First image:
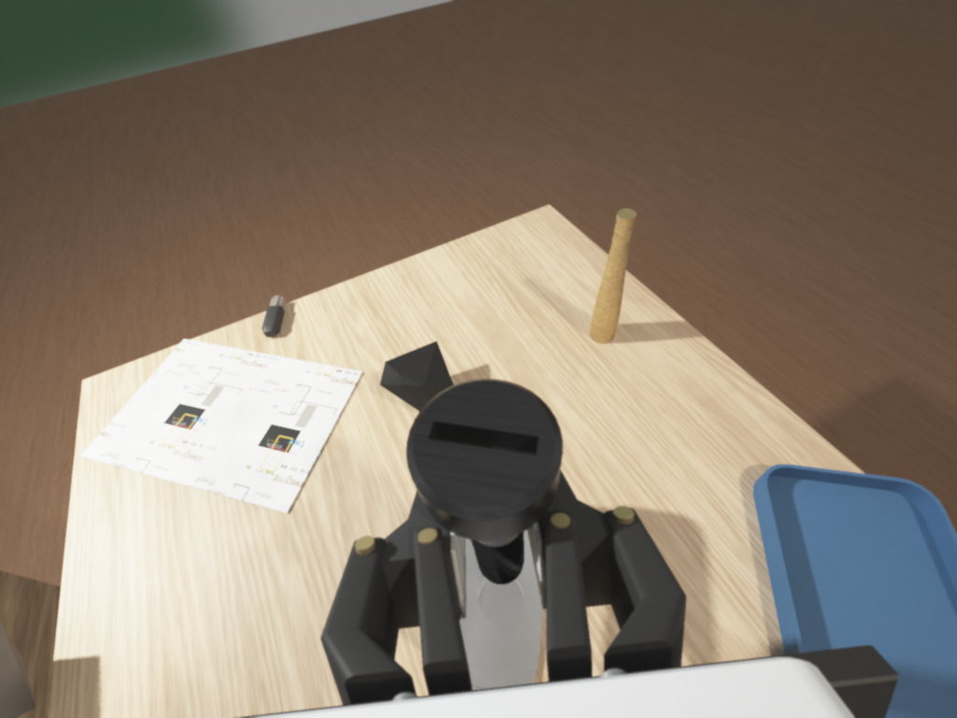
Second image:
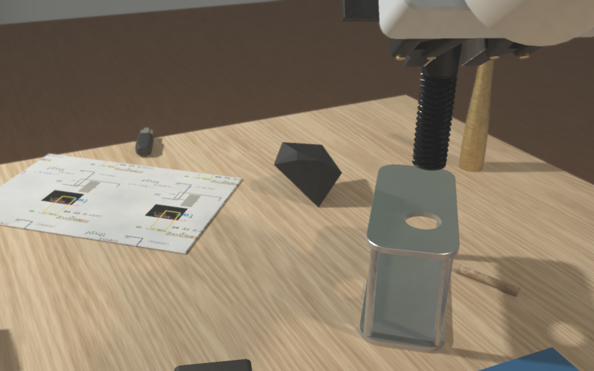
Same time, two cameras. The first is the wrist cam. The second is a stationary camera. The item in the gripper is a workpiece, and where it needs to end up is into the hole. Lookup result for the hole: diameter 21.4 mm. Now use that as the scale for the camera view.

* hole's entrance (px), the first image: (500,597)
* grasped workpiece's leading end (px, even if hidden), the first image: (501,560)
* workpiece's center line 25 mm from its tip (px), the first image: (498,542)
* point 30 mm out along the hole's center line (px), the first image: (497,583)
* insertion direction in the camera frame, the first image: [0.08, 0.62, 0.78]
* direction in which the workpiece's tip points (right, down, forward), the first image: [0.08, 0.63, 0.78]
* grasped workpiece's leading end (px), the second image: (428,164)
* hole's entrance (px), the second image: (423,220)
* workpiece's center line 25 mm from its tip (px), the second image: (433,123)
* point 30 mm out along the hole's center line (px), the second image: (428,173)
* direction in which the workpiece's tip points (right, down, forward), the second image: [-0.01, 0.90, 0.44]
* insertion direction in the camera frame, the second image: [-0.01, 0.89, 0.45]
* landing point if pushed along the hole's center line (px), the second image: (423,213)
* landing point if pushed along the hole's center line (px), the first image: (503,578)

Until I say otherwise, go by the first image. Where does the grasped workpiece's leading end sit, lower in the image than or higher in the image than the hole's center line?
higher

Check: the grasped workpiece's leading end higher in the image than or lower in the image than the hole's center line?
higher

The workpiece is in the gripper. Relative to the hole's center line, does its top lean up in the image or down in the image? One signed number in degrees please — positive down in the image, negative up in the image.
-0.2

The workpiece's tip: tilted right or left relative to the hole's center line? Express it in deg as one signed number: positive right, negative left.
0.0

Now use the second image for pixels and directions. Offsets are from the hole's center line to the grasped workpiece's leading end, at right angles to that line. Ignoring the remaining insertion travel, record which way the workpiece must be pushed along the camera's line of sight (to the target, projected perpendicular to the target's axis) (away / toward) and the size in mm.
Toward, 9 mm

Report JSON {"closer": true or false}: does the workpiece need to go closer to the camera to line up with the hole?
{"closer": true}
